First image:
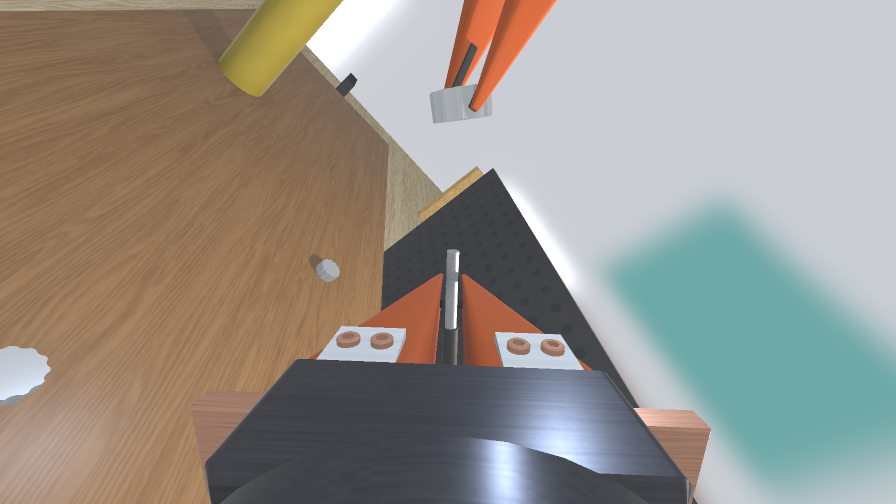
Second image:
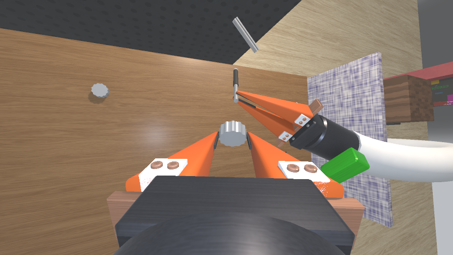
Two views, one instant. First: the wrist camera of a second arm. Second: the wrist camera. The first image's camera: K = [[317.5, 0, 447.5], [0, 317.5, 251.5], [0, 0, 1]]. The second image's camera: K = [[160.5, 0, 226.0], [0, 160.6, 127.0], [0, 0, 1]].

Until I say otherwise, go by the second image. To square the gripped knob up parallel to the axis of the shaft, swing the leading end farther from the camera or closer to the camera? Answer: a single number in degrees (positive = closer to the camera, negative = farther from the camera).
-9.6

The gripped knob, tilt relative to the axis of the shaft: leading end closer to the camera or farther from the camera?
closer

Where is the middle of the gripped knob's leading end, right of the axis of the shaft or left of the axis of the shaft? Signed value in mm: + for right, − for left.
-4.3

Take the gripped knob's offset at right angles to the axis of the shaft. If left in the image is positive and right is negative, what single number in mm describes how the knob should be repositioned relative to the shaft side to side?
-4.3 mm

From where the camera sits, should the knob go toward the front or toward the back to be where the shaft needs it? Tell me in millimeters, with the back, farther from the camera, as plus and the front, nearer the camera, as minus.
+5.3 mm

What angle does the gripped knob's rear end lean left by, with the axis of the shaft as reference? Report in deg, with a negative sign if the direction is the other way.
0.2
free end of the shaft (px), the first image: x=453, y=251
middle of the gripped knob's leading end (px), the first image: x=462, y=119
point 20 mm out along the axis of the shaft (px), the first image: x=454, y=216
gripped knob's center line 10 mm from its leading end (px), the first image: x=460, y=98
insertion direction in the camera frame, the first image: [-0.03, 0.96, 0.29]
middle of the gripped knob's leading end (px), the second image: x=232, y=129
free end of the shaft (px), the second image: x=236, y=100
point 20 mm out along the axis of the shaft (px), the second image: x=236, y=108
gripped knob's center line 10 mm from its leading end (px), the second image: x=232, y=136
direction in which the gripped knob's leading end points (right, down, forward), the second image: [0.04, -0.78, 0.63]
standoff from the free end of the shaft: 70.1 mm
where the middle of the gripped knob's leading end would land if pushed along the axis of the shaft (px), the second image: x=233, y=97
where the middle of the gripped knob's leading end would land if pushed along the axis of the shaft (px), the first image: x=457, y=248

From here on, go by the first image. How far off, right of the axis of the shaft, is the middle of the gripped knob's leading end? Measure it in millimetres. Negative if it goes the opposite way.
2.6

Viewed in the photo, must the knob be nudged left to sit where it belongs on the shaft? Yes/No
Yes
